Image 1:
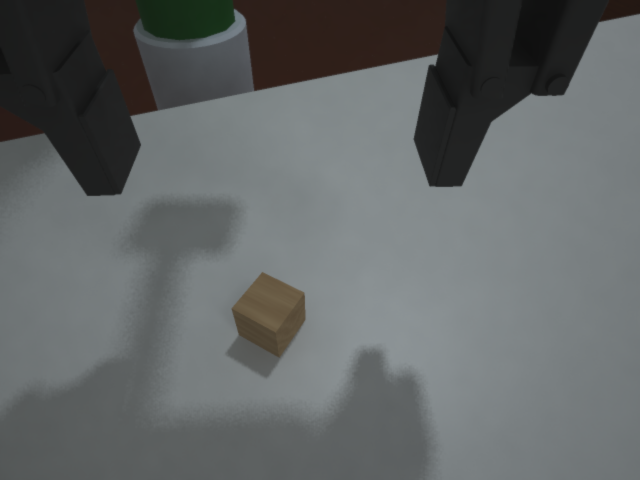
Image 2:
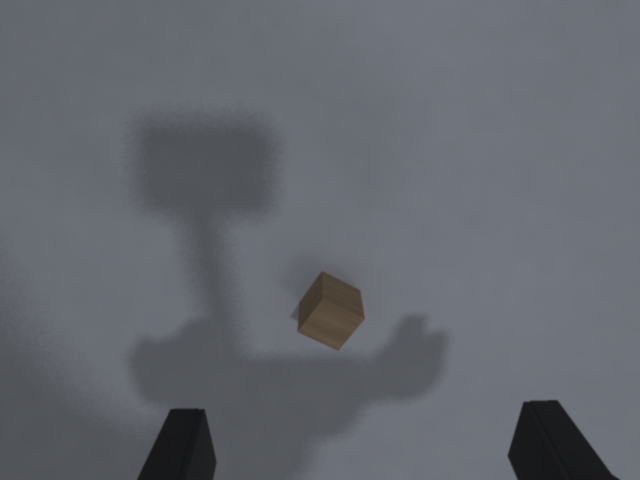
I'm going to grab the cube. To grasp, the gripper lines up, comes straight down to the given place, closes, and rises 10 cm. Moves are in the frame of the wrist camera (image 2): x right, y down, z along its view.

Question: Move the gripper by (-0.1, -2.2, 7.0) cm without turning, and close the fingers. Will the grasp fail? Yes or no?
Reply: No

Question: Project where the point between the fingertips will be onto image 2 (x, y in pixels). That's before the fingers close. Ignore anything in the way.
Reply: (345, 312)
